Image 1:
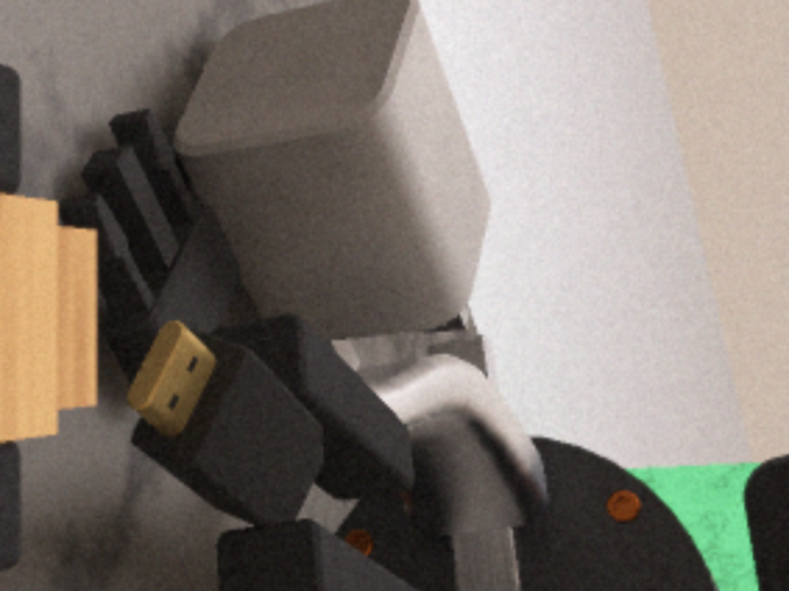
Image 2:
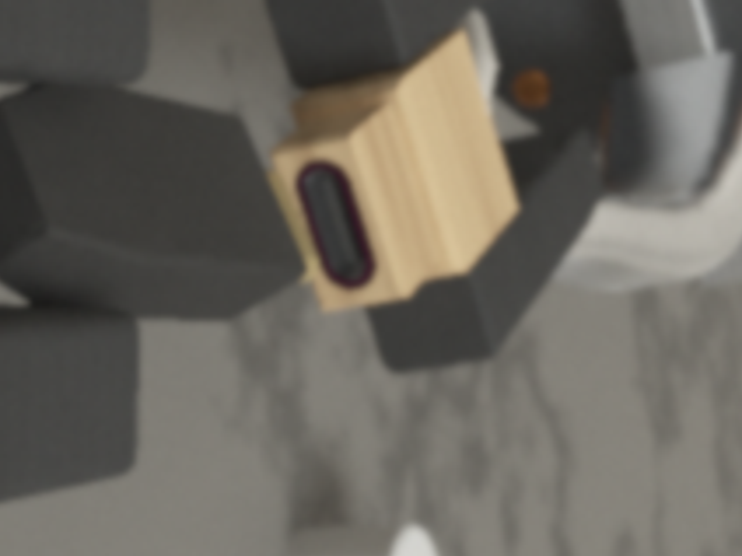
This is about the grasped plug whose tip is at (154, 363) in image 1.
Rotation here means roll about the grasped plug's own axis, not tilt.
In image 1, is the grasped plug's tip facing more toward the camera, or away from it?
toward
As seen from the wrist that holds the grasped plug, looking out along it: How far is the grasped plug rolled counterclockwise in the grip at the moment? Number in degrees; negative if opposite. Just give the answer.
30
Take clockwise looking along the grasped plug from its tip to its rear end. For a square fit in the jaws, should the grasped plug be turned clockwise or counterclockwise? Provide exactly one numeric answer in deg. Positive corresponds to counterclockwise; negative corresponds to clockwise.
30
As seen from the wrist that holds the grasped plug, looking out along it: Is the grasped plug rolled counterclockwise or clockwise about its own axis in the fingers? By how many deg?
counterclockwise, 30°
